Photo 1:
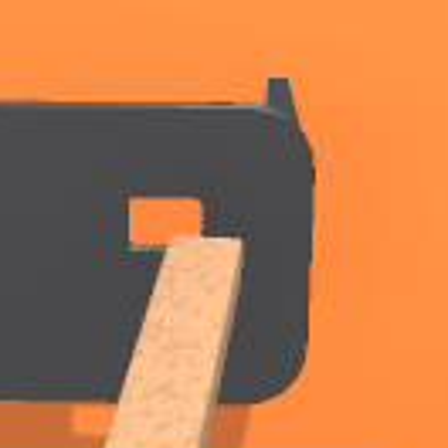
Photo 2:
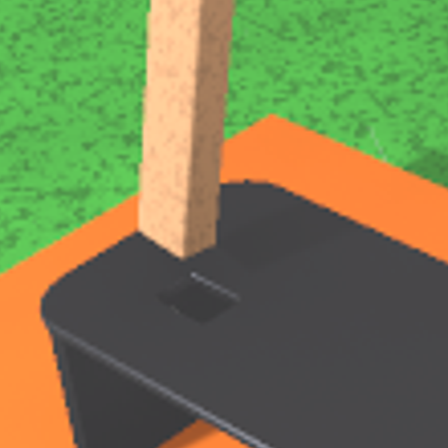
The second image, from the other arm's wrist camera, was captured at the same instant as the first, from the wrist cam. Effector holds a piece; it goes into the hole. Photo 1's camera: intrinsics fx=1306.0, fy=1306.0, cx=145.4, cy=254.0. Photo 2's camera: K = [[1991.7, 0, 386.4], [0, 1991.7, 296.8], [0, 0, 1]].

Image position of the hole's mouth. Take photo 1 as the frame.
(164, 223)
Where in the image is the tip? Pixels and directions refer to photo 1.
(205, 258)
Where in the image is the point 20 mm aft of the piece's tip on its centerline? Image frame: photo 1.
(184, 340)
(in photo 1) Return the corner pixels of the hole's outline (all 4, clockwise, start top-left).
(127, 199), (201, 200), (200, 248), (127, 247)
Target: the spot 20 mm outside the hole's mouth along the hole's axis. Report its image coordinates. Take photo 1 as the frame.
(158, 275)
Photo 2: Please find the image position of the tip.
(176, 236)
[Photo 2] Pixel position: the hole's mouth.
(197, 298)
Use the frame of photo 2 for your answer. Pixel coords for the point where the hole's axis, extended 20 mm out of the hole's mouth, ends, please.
(176, 175)
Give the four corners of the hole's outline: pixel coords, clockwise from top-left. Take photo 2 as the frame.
(154, 297), (191, 274), (240, 299), (203, 323)
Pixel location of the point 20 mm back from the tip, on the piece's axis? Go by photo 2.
(185, 108)
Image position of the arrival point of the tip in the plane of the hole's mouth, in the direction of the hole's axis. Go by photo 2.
(183, 275)
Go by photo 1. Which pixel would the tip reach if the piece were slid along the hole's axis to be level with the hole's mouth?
(205, 242)
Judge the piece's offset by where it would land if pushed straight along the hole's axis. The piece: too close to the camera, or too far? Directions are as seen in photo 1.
Too far
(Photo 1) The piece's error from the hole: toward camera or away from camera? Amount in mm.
Away from camera, 2.2 mm.
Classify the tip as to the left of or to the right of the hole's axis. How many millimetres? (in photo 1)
5.8 mm right
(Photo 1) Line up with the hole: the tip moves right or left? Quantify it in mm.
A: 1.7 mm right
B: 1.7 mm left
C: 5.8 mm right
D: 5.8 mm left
D
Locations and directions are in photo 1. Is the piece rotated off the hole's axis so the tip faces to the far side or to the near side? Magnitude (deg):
10° to the near side
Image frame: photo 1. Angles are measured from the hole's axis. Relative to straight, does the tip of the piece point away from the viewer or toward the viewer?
toward
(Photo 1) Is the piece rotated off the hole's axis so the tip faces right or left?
right
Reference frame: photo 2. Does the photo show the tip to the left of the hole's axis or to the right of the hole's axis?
left
